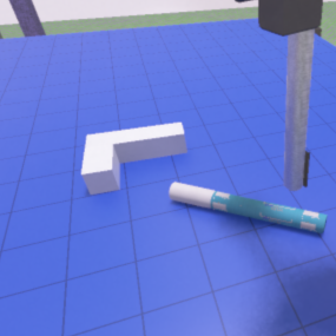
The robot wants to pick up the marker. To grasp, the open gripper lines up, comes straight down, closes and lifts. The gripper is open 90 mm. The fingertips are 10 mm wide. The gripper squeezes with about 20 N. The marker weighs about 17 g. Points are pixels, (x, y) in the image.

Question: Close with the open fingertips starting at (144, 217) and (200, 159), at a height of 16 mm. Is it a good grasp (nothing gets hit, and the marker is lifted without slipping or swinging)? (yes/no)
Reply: no
